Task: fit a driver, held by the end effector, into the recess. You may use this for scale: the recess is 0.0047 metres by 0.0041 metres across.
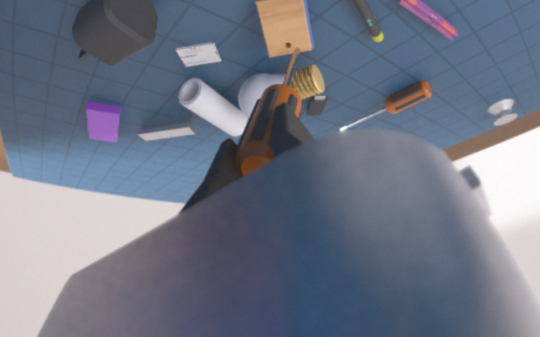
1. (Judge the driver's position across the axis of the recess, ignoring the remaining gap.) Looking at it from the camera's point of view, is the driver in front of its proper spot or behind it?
behind
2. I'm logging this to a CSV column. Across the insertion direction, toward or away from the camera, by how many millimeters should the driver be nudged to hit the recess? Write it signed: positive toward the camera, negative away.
1.2
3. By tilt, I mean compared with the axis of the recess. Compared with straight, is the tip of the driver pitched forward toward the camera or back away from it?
The tip is pitched back away from the camera.
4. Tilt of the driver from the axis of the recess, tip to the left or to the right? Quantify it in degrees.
8.0° right
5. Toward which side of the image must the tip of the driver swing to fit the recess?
Left
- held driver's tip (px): (297, 49)
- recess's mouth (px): (288, 45)
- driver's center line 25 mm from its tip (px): (293, 63)
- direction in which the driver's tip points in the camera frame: [0.10, -0.54, 0.84]
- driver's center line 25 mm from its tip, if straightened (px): (299, 67)
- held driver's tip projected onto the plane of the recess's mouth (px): (297, 46)
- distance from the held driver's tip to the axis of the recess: 6.6 mm
